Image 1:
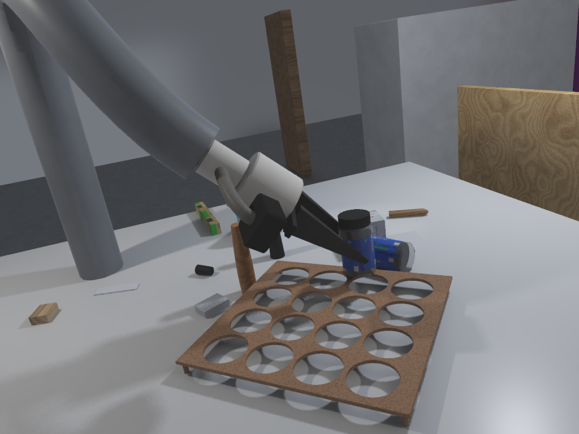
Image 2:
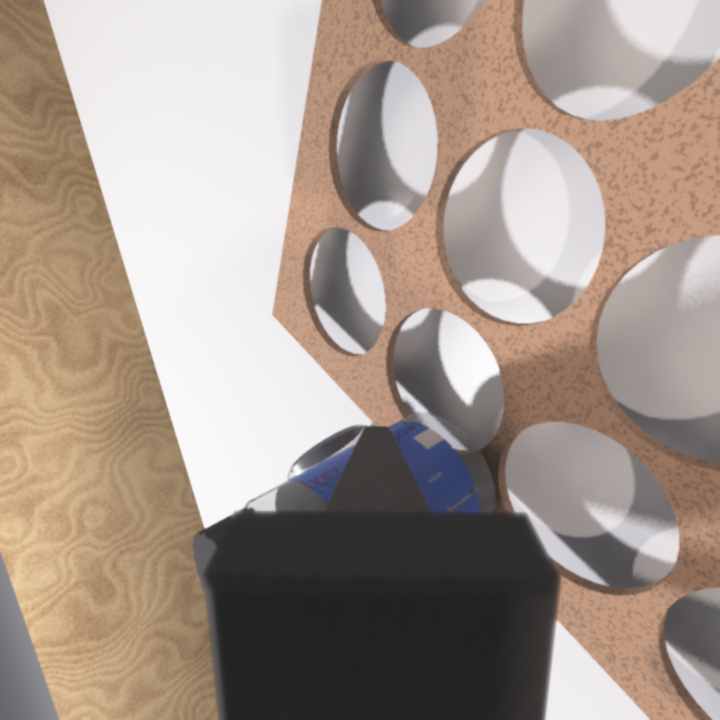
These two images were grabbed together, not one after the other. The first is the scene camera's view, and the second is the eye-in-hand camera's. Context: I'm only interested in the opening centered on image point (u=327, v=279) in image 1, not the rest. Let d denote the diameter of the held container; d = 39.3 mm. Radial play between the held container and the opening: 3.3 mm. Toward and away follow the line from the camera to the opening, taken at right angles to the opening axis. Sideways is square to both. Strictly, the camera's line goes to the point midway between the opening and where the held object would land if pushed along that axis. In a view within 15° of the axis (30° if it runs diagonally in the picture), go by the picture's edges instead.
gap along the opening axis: 3.8 mm

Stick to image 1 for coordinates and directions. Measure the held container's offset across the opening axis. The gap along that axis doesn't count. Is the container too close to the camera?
No.
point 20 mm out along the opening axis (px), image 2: (533, 546)

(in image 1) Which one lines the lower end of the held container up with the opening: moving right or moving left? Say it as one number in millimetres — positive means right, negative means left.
-39.1
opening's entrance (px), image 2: (576, 508)
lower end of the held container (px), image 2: (444, 469)
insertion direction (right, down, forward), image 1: [0.14, 0.93, 0.35]

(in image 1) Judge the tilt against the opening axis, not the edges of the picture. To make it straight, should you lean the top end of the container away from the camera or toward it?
toward

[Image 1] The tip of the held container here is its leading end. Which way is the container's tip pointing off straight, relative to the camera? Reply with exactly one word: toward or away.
toward
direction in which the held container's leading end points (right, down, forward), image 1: [0.15, 0.94, 0.31]
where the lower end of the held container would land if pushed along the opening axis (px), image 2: (452, 464)
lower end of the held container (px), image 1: (359, 270)
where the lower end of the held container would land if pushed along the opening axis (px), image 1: (360, 273)
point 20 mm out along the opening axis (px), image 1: (326, 264)

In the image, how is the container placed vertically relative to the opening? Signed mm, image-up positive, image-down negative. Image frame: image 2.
+28.0 mm
